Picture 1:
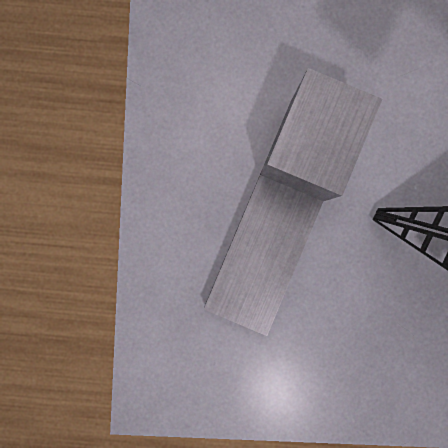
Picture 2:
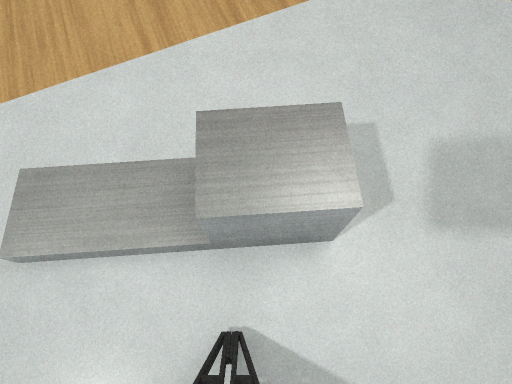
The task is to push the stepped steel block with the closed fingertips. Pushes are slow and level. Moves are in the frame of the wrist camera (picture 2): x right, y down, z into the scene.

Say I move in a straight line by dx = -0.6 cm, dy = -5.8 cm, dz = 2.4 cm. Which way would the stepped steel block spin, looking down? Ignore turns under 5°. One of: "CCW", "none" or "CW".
none
